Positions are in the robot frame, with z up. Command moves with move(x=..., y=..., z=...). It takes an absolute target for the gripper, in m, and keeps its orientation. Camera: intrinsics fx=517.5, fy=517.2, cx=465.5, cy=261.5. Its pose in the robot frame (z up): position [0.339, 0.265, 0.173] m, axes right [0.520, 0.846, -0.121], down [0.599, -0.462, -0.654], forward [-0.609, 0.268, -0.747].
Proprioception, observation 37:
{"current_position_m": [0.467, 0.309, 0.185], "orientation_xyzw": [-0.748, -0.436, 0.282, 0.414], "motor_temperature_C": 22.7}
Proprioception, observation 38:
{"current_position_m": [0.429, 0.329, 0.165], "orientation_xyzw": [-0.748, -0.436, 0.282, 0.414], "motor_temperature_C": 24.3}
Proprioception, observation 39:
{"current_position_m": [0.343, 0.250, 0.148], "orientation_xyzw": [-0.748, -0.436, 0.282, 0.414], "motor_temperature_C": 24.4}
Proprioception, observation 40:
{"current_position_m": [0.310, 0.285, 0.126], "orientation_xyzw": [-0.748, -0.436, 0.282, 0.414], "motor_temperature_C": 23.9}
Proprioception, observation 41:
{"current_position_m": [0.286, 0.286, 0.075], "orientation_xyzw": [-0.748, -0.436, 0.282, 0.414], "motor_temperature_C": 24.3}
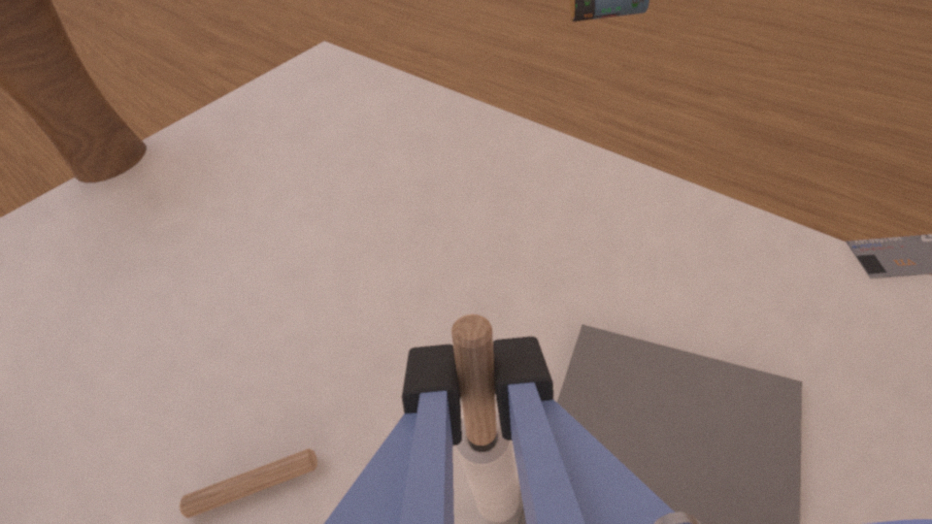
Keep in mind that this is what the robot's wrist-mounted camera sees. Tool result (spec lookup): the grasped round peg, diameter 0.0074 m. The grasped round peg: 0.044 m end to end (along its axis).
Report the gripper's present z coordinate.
0.075 m
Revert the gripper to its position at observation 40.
move(x=0.310, y=0.285, z=0.126)
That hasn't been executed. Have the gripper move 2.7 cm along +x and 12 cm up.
move(x=0.313, y=0.286, z=0.195)
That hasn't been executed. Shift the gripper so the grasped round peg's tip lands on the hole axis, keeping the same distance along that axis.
move(x=0.286, y=0.286, z=0.075)
